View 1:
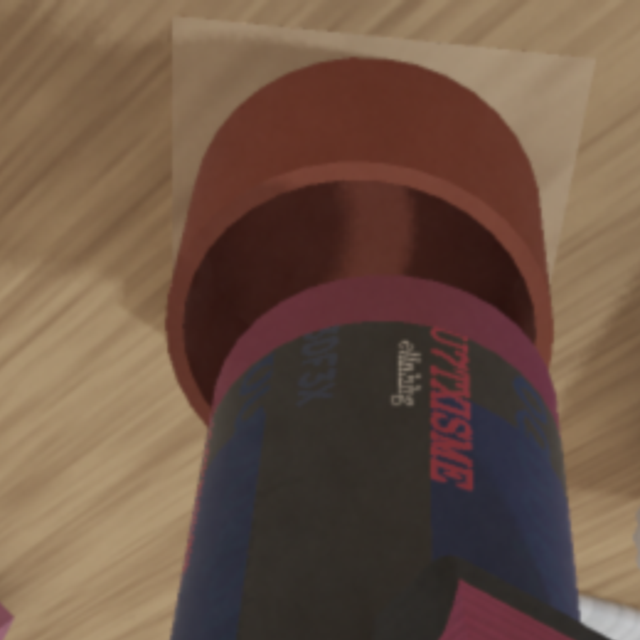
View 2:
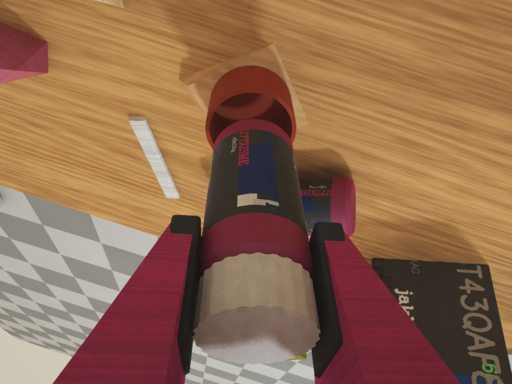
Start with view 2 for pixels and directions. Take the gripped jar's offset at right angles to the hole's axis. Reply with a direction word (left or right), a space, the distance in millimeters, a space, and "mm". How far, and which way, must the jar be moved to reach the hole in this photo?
left 1 mm

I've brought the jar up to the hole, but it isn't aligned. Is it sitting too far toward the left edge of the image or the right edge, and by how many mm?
The right edge, 1 mm

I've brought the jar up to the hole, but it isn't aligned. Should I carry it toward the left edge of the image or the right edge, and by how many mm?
The left edge, 1 mm

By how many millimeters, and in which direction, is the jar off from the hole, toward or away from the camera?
2 mm away from the camera

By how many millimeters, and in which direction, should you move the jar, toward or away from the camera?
2 mm toward the camera
